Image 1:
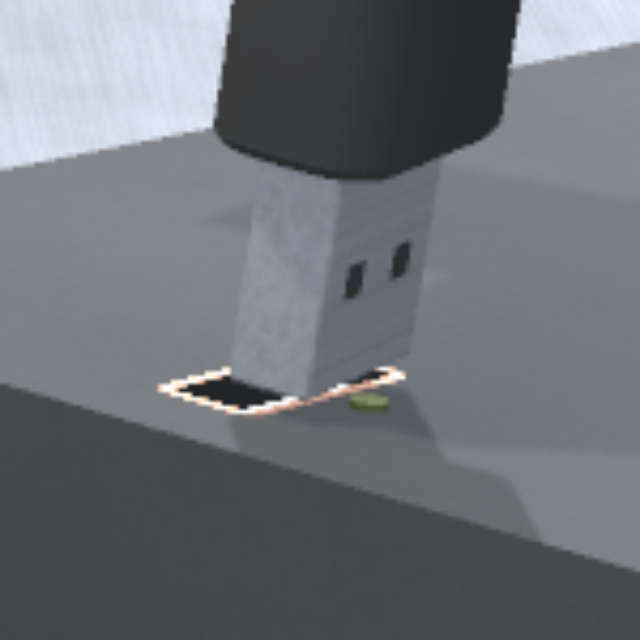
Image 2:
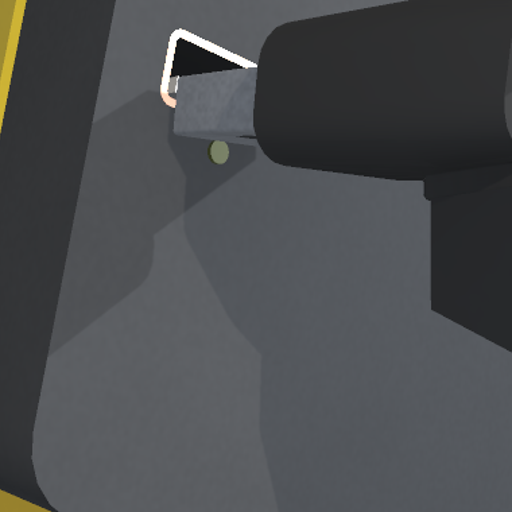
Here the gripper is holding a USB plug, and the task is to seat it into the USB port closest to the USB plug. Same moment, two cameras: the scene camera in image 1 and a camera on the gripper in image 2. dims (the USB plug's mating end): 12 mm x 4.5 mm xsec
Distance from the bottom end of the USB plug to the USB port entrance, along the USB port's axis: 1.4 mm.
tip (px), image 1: (319,367)
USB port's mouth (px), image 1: (283,382)
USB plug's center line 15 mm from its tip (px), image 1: (366,76)
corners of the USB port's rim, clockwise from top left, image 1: (168,389), (317,353), (396,375), (248,413)
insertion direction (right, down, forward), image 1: [-0.11, 0.92, 0.37]
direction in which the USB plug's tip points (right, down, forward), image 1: [-0.17, 0.90, 0.41]
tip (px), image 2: (231,114)
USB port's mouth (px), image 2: (227,90)
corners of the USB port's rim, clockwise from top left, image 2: (177,35), (284,86), (274,141), (165,95)
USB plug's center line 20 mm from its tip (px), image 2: (440,99)
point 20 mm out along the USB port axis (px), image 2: (436,47)
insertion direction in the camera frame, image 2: [-0.56, -0.06, 0.83]
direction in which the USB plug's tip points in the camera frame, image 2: [-0.54, -0.13, 0.83]
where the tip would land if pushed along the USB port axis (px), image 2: (219,116)
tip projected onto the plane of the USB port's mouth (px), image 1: (317,394)

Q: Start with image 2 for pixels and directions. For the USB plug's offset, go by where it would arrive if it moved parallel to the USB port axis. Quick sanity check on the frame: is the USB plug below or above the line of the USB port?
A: Below

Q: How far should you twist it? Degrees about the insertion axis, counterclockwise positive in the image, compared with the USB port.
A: -11

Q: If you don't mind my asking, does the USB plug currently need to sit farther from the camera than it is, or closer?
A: farther

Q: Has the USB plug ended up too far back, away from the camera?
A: No

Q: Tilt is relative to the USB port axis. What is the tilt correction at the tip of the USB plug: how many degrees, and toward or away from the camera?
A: 2° toward the camera

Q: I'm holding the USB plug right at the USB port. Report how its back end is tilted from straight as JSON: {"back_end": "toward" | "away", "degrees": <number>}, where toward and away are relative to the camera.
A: {"back_end": "toward", "degrees": 2}

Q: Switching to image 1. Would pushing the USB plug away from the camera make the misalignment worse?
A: No
